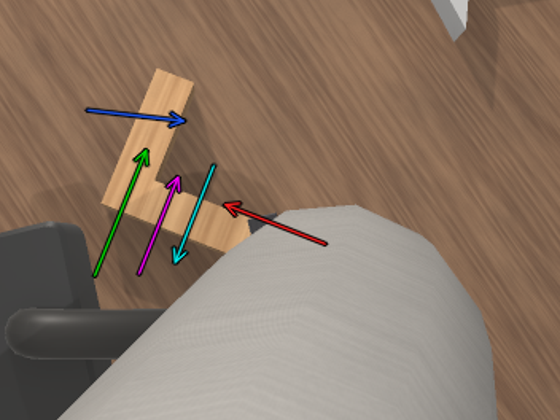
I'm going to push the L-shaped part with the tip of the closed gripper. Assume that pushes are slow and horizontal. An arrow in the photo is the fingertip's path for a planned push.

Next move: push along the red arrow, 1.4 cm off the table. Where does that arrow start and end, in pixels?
From (325, 244) to (225, 204)

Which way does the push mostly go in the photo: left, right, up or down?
left

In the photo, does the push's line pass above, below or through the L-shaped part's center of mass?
Through it

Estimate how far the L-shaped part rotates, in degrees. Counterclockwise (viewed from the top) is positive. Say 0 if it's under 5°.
0
